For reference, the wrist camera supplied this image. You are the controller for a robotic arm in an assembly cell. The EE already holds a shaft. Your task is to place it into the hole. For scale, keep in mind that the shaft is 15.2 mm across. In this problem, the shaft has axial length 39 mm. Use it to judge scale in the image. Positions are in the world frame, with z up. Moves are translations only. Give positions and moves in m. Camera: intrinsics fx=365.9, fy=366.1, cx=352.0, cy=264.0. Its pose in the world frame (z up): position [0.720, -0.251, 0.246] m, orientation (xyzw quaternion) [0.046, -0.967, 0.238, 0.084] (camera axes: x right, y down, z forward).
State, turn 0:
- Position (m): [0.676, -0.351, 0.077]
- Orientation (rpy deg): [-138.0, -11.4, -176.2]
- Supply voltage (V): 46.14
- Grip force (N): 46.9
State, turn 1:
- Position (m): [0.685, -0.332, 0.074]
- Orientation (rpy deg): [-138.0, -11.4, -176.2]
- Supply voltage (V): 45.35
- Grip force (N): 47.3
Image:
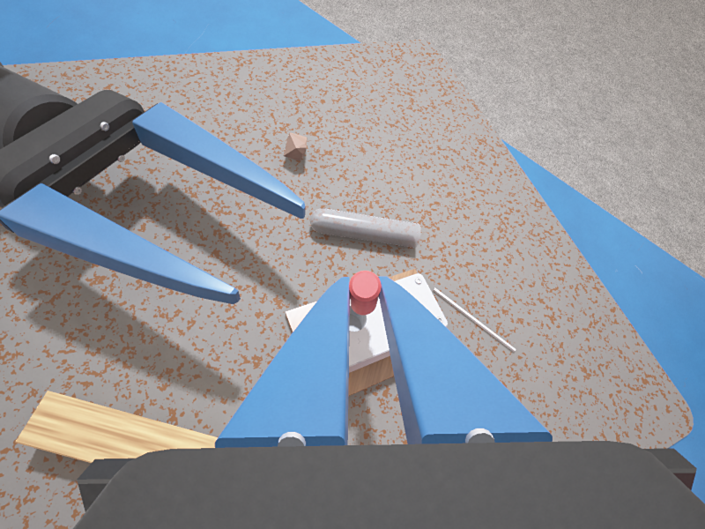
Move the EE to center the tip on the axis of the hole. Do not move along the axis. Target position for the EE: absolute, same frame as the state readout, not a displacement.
[0.687, -0.330, 0.074]
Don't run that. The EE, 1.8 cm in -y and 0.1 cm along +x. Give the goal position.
[0.686, -0.350, 0.074]
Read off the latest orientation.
[-138.0, -11.4, -176.2]
